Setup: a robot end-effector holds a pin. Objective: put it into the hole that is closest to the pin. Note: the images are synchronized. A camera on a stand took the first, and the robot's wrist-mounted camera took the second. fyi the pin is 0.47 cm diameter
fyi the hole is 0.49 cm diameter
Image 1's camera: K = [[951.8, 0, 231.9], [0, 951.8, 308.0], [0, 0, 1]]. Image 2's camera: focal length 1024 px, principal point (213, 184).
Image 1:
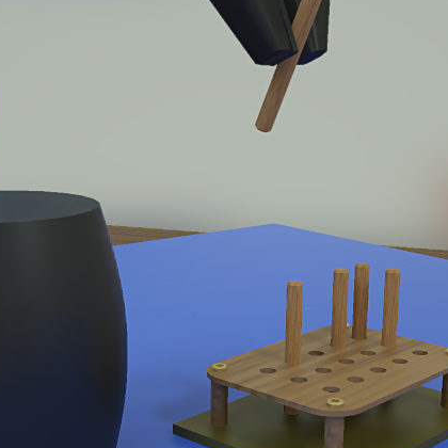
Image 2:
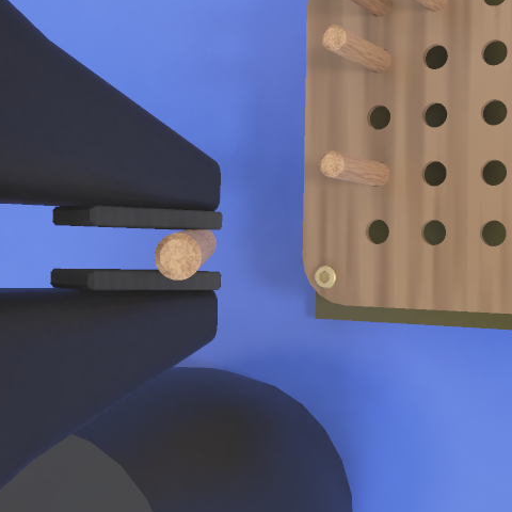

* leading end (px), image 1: (262, 129)
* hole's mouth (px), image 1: (267, 370)
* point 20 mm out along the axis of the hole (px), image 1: (269, 303)
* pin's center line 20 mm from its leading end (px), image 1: (288, 60)
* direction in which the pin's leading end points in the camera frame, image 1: [-0.31, 0.77, 0.56]
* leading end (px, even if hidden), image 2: (199, 243)
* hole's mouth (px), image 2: (377, 231)
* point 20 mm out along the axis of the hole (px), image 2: (338, 228)
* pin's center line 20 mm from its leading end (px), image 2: (190, 248)
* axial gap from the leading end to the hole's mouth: 69 mm
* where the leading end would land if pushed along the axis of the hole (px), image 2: (373, 249)
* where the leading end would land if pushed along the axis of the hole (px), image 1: (258, 372)
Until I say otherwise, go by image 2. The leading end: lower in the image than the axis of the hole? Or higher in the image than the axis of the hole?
lower
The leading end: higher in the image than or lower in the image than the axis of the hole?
lower
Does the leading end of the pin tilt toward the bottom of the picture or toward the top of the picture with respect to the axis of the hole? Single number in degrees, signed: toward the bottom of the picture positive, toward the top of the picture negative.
-1.3
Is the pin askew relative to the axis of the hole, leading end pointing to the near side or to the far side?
far side
